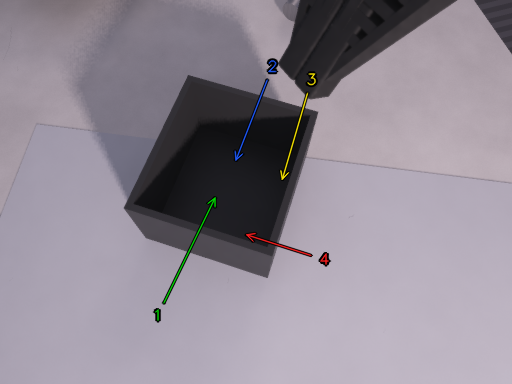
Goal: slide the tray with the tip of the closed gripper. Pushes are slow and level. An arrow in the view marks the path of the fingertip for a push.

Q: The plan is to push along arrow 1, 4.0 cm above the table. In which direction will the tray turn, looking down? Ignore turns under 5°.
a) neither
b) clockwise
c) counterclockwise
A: a
